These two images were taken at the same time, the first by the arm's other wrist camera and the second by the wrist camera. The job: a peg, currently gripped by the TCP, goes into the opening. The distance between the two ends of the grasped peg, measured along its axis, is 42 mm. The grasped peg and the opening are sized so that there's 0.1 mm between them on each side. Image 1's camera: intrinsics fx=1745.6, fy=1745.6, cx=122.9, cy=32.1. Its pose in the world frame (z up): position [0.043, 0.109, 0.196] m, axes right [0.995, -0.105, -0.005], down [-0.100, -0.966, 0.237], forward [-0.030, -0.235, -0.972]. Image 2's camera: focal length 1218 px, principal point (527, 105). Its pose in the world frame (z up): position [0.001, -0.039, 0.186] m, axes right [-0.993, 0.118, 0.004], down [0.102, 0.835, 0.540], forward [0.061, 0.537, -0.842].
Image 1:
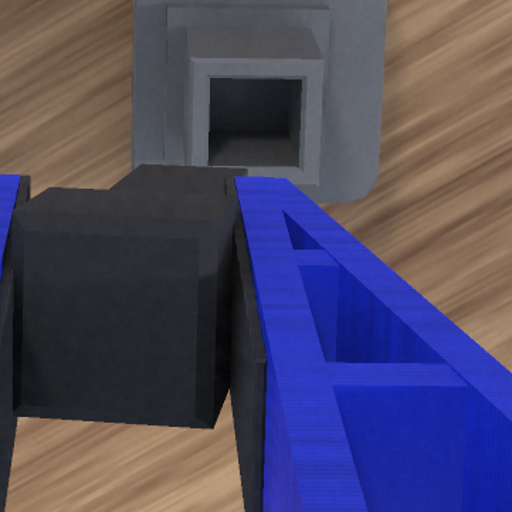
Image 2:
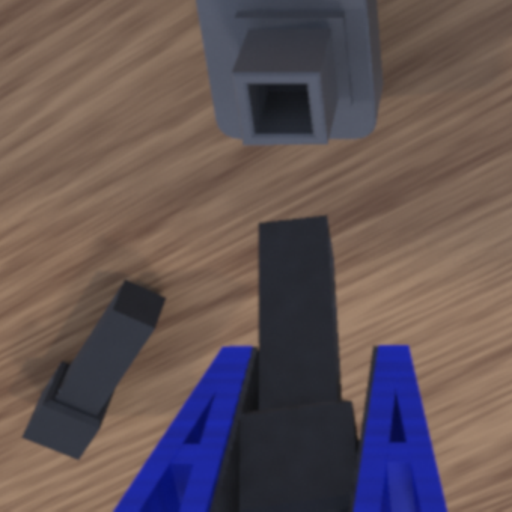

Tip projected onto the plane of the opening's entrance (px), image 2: (327, 114)
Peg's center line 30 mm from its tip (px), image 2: (303, 440)
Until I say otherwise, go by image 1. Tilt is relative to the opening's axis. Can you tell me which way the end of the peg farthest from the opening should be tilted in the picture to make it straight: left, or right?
Right
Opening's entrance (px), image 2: (280, 110)
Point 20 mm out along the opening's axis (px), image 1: (270, 189)
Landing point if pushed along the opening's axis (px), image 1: (182, 115)
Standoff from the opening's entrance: 30 mm
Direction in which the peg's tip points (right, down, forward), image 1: [0.16, -0.04, 0.99]
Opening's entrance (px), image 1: (255, 124)
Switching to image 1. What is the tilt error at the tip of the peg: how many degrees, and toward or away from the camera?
13° away from the camera
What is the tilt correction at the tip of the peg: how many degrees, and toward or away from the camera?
13° toward the camera
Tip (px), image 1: (193, 219)
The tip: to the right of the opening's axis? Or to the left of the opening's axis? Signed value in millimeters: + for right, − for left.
-7
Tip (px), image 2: (297, 240)
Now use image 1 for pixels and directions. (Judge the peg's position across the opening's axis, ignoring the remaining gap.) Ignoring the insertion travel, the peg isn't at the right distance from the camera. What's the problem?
It's too close to the camera.
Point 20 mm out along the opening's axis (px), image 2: (256, 188)
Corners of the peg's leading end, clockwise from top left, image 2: (258, 222), (327, 214), (334, 257), (267, 265)
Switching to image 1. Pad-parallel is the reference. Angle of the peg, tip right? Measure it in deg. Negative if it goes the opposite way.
+9
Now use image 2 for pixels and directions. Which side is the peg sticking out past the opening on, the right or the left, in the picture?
right
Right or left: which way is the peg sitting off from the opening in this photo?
right
